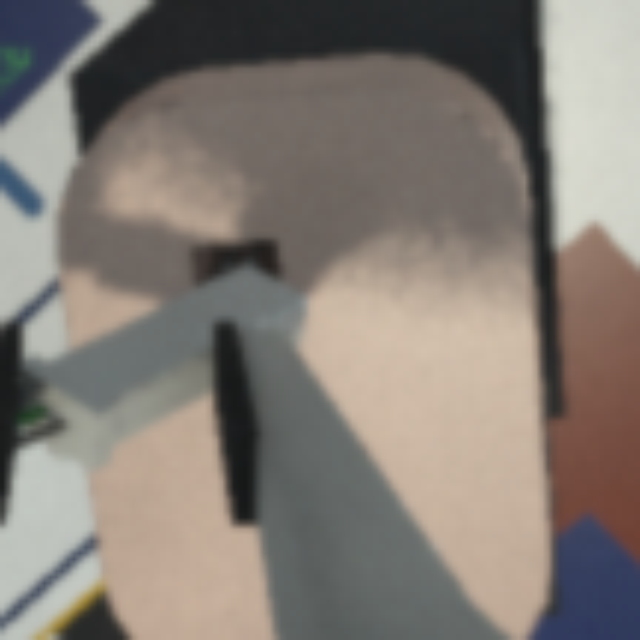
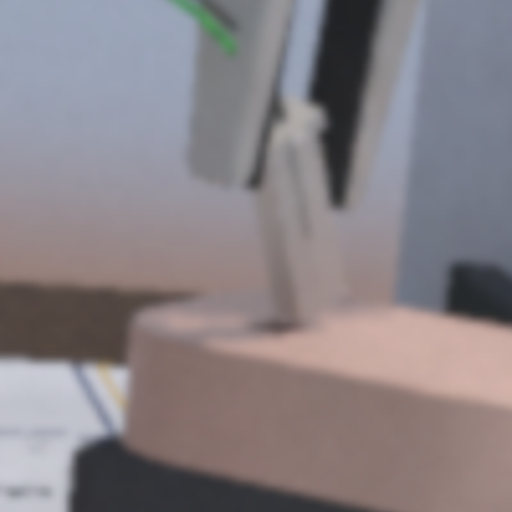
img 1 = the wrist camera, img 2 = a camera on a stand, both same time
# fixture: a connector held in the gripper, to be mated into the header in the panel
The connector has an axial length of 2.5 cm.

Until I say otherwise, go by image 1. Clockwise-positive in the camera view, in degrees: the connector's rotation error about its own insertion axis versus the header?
17°
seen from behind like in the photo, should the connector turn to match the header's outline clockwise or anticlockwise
anticlockwise
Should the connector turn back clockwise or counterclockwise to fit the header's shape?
counterclockwise
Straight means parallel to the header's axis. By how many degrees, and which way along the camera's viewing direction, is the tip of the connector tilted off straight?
19° toward the camera
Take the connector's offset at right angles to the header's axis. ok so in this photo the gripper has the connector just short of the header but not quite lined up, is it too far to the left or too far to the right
too far to the right
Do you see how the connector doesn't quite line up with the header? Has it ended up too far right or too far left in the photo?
It's ended up too far right.
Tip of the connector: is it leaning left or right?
Right.
